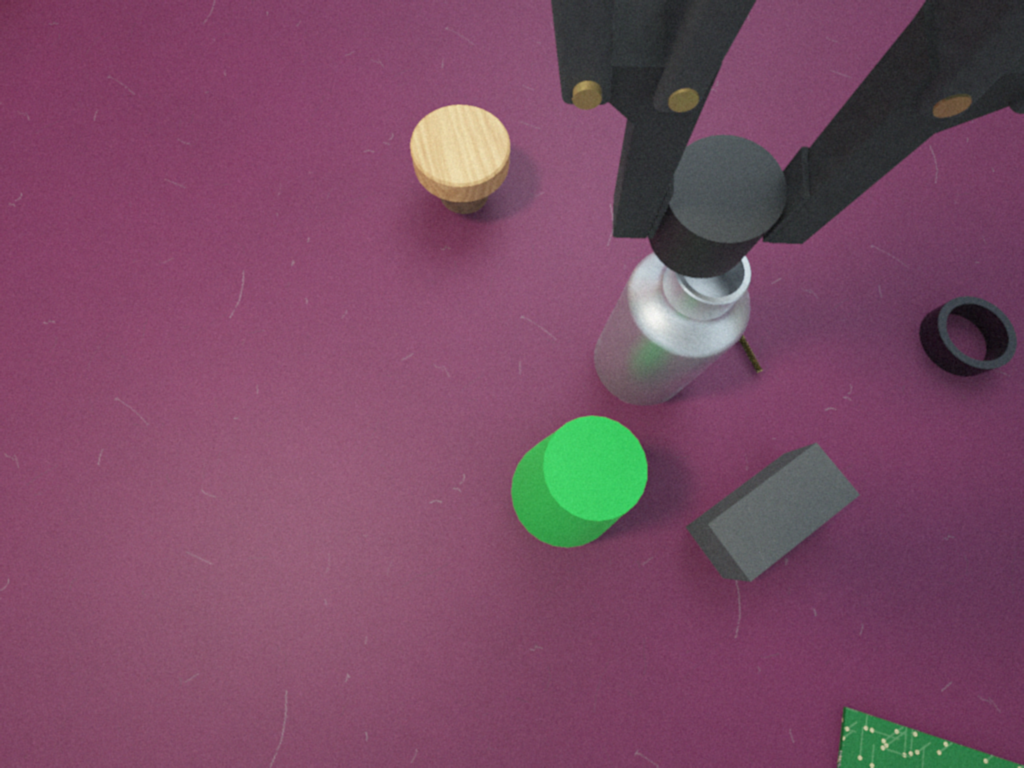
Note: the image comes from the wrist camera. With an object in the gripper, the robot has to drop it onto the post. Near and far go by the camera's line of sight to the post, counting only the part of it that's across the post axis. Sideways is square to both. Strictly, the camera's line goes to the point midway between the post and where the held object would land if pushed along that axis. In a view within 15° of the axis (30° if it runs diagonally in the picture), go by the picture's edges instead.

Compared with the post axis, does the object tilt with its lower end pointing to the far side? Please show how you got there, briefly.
If it were straight, the object would be seen about 39° from end-on
It's seen about 31° from end-on
Its top leans 39 - 31 = 8° to the near side, so its lower end points to the far side
Final answer: Yes
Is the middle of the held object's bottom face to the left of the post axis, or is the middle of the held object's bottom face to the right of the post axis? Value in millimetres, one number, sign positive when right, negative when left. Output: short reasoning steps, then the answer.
Lower end at [698, 231], post at [713, 268]
Gap along the axis ≈ 13.2 mm
Pushed straight on, it lands at [681, 257]
Its miss has a component of 32.4 px left
Scale that way ≈ 3.46 px/mm
Offset = 32.4 / 3.46 = 9.4 mm
Final answer: -9.4
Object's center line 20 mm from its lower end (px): [723, 191]
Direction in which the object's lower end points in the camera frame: [0.05, 0.19, 0.98]
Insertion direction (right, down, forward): [-0.04, 0.30, 0.95]
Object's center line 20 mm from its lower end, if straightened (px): [730, 182]
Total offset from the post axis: 9.7 mm
